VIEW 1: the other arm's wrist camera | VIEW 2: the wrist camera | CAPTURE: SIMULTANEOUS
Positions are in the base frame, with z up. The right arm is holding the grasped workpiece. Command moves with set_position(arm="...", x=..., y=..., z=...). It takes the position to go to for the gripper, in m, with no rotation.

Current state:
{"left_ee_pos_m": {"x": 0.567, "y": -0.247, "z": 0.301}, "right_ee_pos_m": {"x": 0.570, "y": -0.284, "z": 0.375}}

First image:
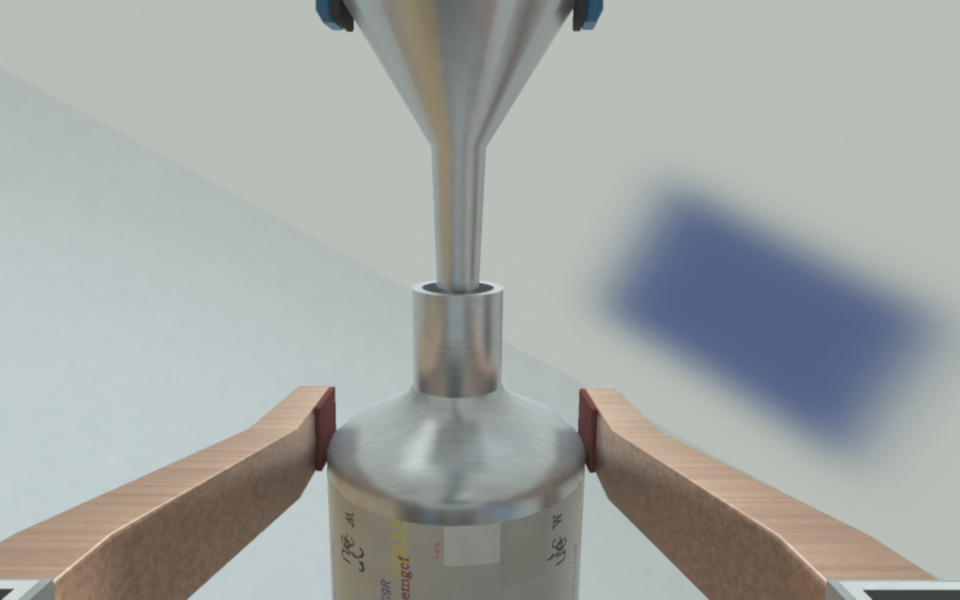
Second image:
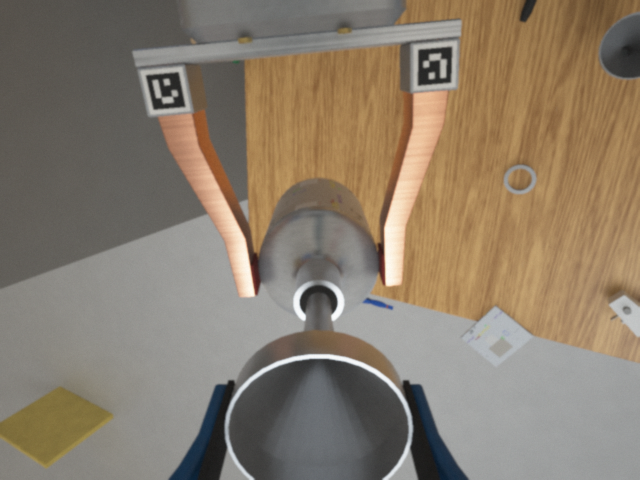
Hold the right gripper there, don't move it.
set_position(arm="right", x=0.570, y=-0.284, z=0.375)
